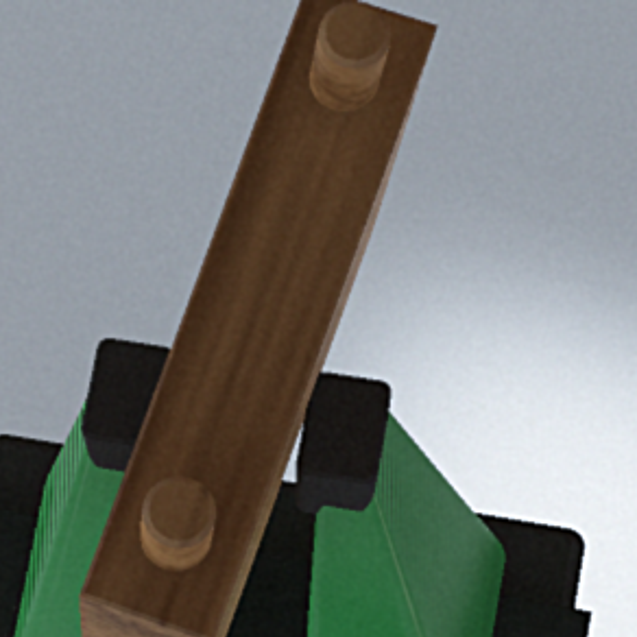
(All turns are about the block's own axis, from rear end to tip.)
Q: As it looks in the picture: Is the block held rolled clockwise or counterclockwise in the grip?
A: clockwise

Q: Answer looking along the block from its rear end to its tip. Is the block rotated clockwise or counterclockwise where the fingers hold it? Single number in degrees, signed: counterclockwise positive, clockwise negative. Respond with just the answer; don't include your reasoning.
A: 9

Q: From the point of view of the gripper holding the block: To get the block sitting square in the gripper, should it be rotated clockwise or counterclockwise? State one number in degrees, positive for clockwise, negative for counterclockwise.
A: 9
